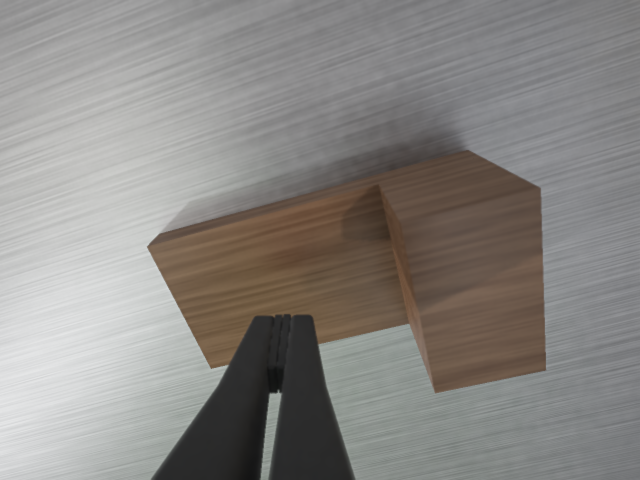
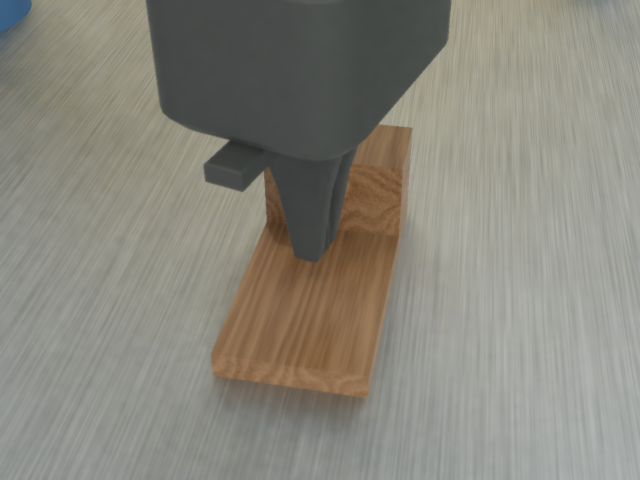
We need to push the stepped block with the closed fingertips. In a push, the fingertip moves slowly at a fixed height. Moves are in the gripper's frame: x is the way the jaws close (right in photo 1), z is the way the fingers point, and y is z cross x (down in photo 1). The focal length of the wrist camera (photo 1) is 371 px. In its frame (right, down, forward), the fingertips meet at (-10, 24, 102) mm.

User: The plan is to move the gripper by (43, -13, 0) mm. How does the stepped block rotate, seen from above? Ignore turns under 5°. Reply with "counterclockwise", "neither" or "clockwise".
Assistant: neither

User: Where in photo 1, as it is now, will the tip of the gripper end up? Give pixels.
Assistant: (445, 282)

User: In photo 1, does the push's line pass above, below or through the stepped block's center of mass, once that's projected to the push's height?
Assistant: Through it

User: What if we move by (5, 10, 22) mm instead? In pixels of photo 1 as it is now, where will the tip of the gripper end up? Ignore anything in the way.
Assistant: (305, 309)

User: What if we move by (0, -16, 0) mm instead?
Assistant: (280, 276)

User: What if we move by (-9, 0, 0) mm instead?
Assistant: (252, 326)
